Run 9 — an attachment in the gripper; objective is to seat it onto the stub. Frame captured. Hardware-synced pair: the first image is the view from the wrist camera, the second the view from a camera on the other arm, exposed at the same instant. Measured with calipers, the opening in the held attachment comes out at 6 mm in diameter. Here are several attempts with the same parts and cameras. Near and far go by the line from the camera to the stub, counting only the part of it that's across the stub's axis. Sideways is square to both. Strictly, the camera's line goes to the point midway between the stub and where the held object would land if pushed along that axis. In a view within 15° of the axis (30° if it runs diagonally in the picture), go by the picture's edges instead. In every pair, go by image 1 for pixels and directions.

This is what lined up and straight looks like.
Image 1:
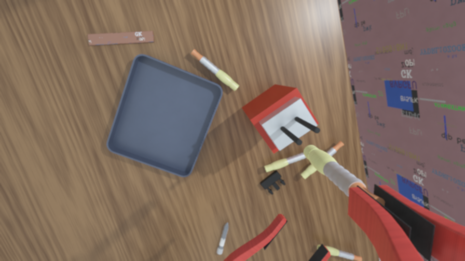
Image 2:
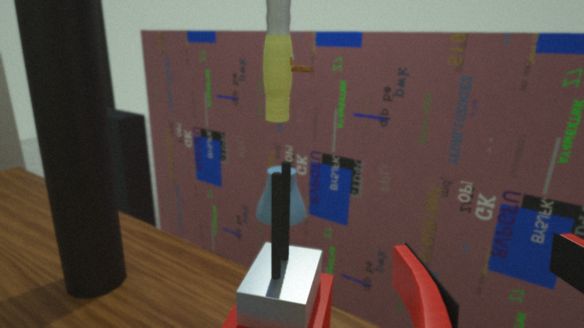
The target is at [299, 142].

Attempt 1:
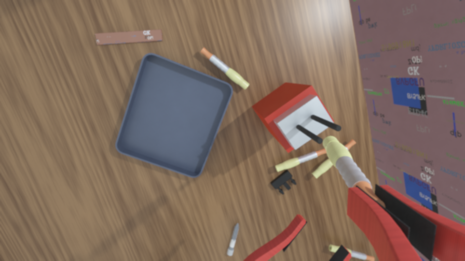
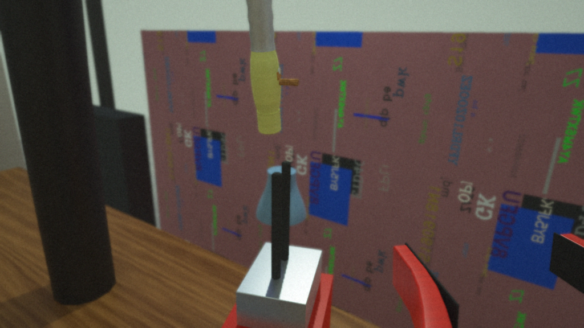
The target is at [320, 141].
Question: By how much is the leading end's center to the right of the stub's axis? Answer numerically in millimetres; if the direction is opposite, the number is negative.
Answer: -1
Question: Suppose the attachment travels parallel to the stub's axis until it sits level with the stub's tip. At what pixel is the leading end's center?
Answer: [319, 136]

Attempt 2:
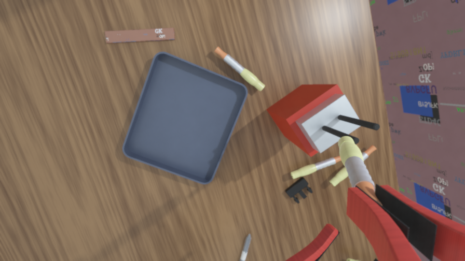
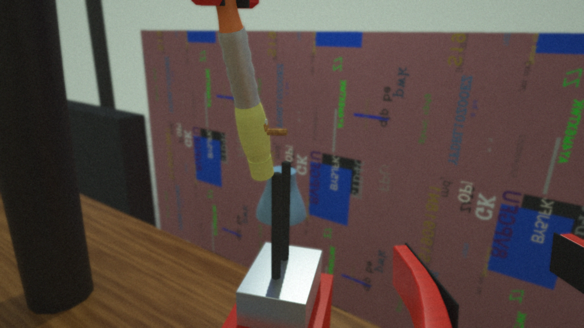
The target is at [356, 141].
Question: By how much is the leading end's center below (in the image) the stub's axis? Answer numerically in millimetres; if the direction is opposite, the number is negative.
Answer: +5
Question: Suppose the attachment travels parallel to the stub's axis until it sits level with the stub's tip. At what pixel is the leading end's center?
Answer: [344, 142]
